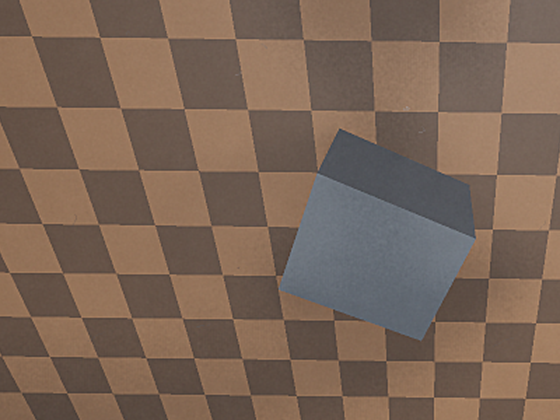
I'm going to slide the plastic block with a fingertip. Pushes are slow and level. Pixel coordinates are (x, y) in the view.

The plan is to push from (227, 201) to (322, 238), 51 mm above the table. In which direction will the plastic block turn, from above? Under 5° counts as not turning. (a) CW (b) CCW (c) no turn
c

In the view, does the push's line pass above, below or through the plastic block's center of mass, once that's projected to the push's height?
Through it

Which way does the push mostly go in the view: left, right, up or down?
right
